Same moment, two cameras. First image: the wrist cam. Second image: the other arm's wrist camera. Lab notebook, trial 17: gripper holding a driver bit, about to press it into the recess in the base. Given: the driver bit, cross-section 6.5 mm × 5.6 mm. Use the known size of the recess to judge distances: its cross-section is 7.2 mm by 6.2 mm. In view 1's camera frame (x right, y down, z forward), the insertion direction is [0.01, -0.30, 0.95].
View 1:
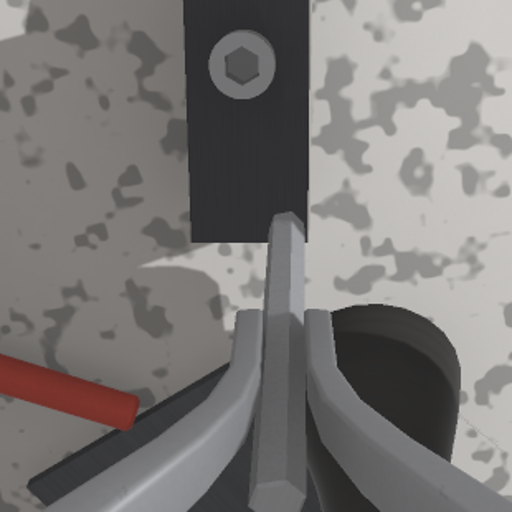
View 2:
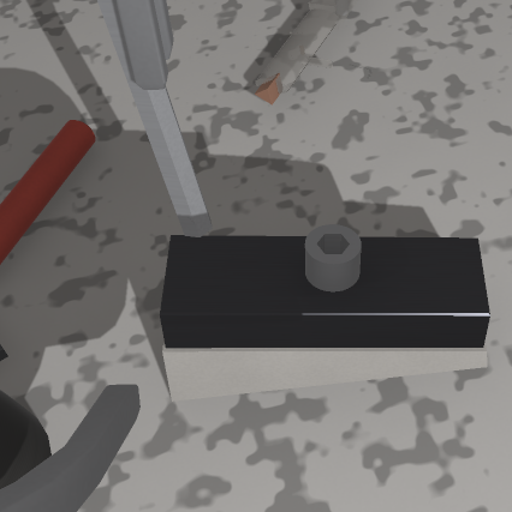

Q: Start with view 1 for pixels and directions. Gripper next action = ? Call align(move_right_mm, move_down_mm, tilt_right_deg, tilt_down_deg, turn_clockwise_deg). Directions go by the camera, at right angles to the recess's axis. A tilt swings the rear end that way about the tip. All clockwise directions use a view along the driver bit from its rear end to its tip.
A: align(-8.4, -27.2, 1, -9, -17)
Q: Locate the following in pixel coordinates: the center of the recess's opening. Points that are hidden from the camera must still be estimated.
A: (241, 66)
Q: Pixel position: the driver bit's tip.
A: (286, 225)
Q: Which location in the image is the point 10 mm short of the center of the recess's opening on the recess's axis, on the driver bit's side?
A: (238, 71)
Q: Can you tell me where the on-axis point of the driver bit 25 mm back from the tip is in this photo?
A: (284, 294)
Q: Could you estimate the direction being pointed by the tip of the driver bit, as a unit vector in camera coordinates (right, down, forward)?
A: [0.02, -0.45, 0.89]
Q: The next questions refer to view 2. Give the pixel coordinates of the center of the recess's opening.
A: (333, 243)
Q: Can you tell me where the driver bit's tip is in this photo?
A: (198, 228)
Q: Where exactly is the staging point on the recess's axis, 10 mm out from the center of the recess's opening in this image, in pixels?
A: (333, 210)
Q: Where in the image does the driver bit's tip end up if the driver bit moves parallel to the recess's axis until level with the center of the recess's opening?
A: (203, 270)
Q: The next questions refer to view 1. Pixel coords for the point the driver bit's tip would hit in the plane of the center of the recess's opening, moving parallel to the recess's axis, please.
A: (286, 208)
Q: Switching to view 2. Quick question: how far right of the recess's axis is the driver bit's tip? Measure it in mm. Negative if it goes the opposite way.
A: -28
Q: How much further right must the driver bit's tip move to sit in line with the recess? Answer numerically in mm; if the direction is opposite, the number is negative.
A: 28
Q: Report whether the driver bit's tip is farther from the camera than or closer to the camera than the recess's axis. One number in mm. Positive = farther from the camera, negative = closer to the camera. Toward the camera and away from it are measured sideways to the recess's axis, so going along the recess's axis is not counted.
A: -7
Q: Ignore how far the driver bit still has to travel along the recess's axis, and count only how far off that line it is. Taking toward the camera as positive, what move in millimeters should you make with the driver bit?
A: -7 mm
